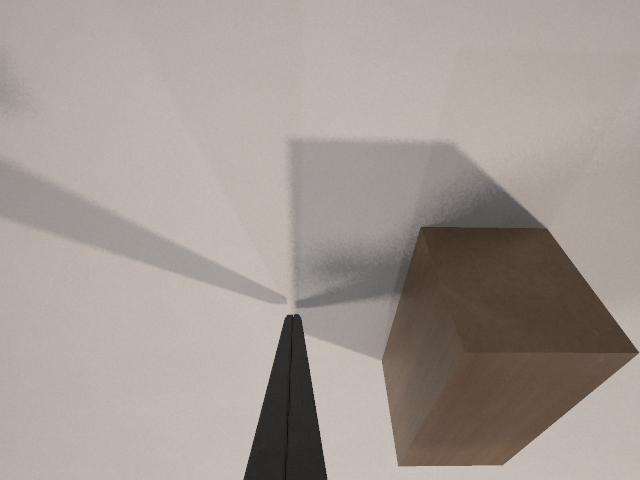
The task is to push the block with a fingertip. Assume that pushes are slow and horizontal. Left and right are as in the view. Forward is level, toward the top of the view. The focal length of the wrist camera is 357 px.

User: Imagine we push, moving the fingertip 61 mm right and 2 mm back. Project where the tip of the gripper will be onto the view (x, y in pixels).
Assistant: [447, 318]

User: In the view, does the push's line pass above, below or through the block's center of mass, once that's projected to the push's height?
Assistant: Through it

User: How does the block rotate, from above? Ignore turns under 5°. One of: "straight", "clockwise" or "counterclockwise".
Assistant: straight
